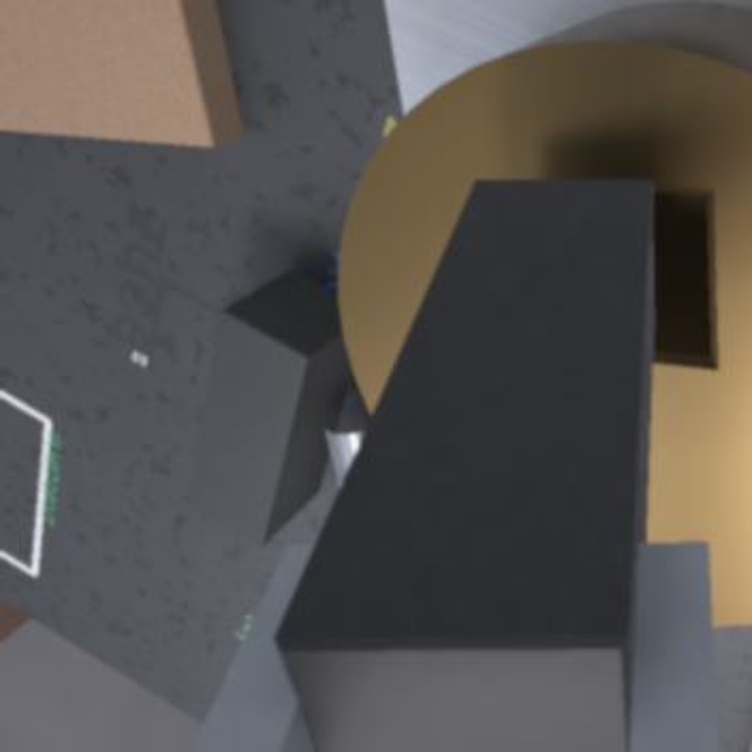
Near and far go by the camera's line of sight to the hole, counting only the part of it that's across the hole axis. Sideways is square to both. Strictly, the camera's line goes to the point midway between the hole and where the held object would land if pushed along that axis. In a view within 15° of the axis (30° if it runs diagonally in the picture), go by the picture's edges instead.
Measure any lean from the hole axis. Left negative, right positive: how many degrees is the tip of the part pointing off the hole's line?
-17.5°
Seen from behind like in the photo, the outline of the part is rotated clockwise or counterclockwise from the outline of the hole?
clockwise
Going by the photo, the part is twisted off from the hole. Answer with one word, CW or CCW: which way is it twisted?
CW
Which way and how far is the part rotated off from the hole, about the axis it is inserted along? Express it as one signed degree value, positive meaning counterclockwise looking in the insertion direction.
-3.7°
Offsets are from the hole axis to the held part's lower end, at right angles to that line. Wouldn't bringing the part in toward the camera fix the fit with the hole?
No
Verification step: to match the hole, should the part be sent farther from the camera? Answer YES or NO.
YES
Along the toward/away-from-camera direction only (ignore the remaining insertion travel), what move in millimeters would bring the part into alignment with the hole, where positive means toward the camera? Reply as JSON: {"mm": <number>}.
{"mm": -0.8}
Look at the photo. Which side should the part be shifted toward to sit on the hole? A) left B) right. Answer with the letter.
B
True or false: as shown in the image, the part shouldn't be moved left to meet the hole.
True
